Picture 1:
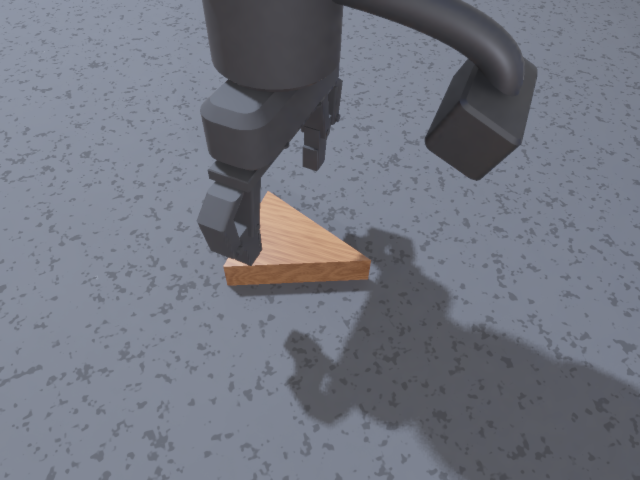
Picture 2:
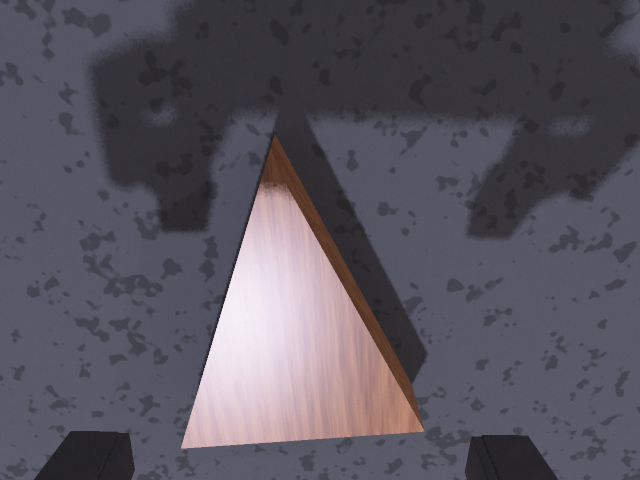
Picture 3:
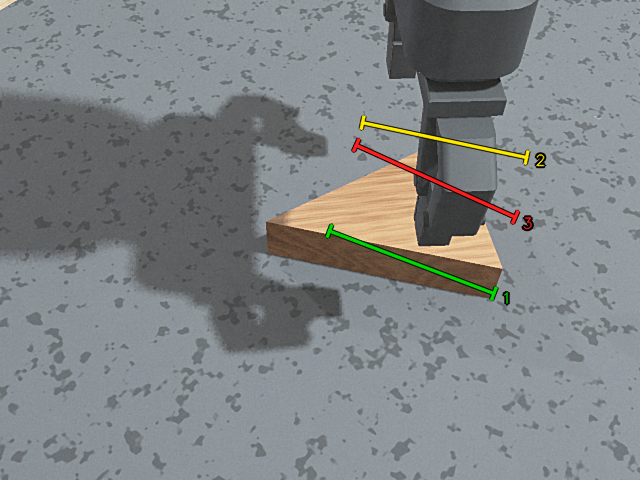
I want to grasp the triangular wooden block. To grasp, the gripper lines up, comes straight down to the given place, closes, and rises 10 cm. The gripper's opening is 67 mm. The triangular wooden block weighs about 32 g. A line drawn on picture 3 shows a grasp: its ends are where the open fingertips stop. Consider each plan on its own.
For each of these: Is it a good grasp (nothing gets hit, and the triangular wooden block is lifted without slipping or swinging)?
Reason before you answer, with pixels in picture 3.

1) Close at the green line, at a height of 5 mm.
Open fingertips: (329, 231) and (493, 293)
Way in: a finger hits the triangular wooden block at (324, 215).
Answer: No.

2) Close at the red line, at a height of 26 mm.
Open fingertips: (356, 145) and (515, 217)
Way in: clear.
Between the pads: nothing. They close 7 mm short of it.
Answer: No.
